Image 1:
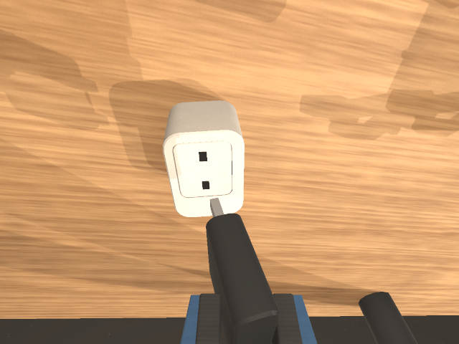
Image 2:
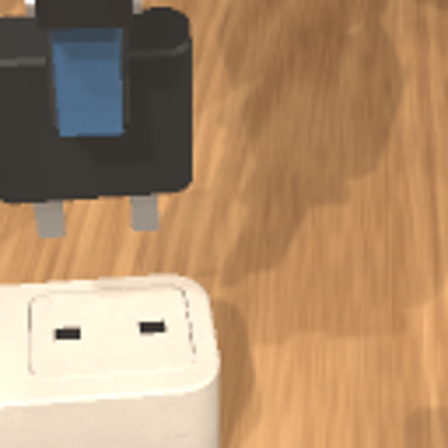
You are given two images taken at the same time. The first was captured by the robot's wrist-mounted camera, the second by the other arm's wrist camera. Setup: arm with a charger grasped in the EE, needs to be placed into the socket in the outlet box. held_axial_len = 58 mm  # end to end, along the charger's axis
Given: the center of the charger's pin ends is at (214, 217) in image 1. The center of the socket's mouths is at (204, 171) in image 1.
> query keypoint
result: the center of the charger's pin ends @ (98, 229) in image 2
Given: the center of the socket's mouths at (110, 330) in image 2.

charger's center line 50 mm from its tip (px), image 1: (247, 321)
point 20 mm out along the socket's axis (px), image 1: (205, 194)
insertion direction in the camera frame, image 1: [-0.09, -0.62, 0.78]
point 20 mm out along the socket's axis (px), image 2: (106, 270)
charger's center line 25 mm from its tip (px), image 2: (91, 152)
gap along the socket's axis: 36.2 mm
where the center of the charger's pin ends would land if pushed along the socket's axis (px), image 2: (106, 342)
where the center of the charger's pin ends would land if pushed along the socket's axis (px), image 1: (211, 172)
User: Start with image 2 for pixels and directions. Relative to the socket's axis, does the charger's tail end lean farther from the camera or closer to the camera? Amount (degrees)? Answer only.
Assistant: closer, 11°
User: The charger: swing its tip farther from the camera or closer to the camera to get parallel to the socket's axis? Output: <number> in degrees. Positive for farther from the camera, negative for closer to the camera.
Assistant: -11
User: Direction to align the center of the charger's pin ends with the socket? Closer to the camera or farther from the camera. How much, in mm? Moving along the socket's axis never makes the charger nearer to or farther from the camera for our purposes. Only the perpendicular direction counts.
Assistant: farther, 4.4 mm
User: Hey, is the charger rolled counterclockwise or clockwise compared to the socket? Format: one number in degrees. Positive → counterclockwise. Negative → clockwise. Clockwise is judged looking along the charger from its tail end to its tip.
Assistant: -1
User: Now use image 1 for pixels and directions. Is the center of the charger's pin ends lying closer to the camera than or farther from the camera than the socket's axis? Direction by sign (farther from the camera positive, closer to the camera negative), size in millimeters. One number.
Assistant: 1.0
